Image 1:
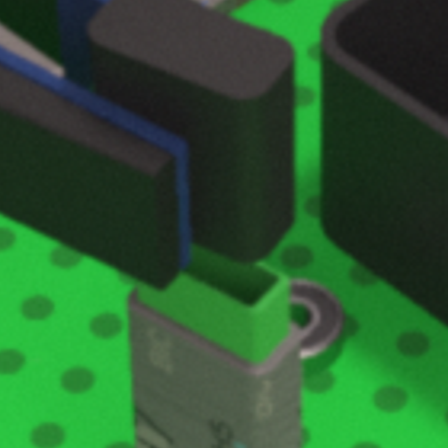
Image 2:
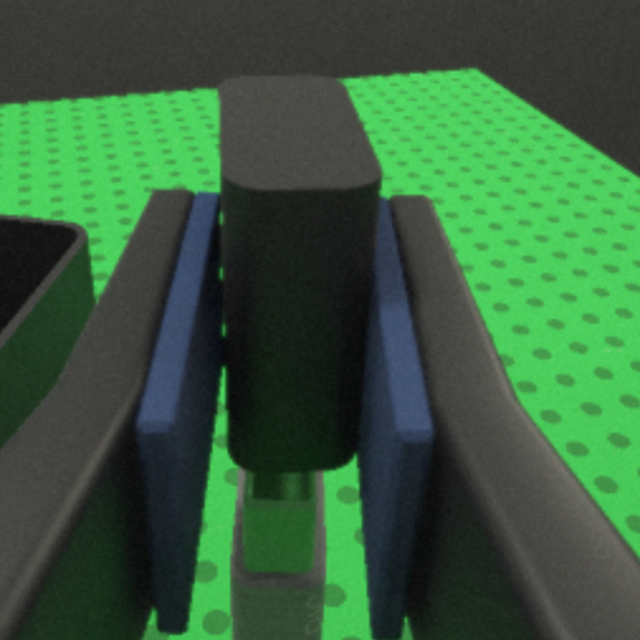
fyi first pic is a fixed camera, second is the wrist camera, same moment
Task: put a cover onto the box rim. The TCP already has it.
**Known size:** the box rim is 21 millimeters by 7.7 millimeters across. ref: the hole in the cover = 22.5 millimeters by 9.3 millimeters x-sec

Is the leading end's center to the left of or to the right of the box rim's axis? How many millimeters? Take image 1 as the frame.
1.6 mm left

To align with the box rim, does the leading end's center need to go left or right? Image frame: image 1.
Right

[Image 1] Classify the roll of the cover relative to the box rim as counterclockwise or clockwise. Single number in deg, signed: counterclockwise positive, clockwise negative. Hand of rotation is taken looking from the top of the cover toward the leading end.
5.9

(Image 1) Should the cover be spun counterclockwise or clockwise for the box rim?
Clockwise

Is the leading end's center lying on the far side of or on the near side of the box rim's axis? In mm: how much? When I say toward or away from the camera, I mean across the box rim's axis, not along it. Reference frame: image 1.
1.2 mm to the far side

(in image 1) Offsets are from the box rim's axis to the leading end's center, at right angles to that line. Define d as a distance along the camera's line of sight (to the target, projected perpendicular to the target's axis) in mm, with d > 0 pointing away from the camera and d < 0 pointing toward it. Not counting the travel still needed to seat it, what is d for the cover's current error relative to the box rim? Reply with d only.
1.2

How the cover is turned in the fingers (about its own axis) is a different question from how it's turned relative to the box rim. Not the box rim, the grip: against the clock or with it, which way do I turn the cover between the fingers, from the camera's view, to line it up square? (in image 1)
with

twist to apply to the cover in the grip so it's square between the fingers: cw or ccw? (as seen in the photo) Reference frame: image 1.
cw

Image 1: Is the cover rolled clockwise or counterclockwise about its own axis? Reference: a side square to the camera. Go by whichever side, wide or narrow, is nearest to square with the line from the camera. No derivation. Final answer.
Clockwise

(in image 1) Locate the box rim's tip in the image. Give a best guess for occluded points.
[211, 263]

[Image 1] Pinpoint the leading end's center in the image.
[197, 205]

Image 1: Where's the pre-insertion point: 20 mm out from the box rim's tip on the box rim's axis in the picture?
[207, 155]

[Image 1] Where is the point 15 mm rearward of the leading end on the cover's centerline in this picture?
[194, 123]

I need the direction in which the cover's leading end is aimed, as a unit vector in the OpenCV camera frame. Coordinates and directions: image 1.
[-0.02, 0.79, 0.61]

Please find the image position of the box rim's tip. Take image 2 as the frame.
[281, 437]

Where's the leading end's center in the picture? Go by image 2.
[284, 383]

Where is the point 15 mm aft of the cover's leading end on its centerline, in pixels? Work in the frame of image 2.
[287, 264]

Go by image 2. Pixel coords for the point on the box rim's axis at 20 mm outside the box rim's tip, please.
[285, 292]

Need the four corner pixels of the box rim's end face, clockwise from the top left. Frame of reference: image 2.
[253, 377], [314, 379], [317, 511], [242, 508]

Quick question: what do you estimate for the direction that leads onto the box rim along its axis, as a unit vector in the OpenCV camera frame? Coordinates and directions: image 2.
[-0.01, 0.86, 0.51]

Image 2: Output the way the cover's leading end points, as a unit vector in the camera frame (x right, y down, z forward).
[-0.01, 0.86, 0.51]

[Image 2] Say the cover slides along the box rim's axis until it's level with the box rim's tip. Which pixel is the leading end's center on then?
[282, 450]

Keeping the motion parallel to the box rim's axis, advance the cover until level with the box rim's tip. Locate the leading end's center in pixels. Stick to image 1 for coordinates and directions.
[199, 257]

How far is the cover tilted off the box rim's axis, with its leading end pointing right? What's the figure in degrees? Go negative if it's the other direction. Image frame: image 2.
0.0
